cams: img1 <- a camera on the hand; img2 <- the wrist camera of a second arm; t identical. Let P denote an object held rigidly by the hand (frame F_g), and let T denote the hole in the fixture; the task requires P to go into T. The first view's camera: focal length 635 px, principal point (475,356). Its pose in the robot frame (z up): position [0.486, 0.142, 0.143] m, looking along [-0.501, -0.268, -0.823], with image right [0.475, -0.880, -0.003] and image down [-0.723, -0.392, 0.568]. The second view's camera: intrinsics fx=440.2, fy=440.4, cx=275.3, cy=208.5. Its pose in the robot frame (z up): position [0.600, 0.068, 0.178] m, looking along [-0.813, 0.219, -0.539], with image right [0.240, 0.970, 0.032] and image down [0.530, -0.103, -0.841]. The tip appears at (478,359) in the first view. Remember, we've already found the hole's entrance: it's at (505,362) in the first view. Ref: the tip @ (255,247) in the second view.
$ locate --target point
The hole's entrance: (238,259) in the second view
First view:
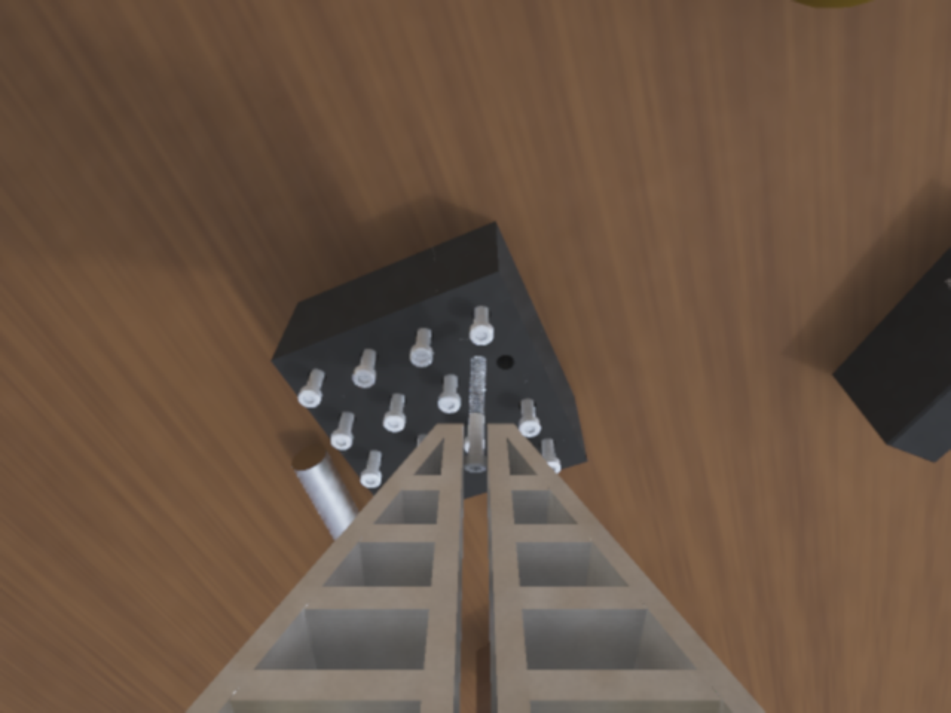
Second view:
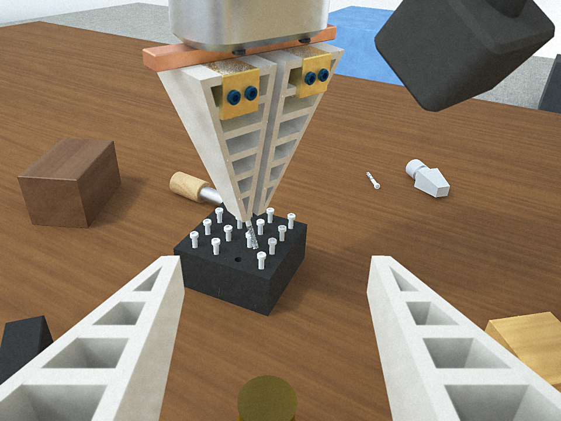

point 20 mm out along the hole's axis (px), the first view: (509,420)
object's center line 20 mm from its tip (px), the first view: (475,452)
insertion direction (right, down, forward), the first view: [0.00, -0.57, 0.82]
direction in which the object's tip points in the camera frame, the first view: [0.03, -0.89, 0.46]
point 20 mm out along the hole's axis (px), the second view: (237,229)
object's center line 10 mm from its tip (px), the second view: (250,229)
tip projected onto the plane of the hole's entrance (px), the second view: (255,261)
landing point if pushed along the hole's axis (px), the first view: (478,335)

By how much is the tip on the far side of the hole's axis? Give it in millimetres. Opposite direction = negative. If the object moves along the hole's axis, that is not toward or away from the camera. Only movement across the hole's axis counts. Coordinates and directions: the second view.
-1.8

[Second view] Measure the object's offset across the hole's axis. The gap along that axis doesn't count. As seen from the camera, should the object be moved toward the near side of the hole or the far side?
far

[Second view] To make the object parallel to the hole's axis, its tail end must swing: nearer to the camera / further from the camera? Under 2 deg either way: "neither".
nearer

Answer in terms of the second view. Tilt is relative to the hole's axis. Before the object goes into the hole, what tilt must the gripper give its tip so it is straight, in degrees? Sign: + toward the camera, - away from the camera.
-23°

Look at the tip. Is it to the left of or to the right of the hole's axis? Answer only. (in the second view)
right

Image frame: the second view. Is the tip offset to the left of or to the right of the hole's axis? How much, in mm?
right, 9.3 mm

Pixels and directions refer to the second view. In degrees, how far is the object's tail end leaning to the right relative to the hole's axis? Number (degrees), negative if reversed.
-16

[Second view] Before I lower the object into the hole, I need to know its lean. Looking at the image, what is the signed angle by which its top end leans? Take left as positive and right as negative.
16°

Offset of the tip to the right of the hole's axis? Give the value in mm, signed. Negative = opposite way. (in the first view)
-5.8

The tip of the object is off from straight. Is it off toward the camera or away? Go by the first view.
toward
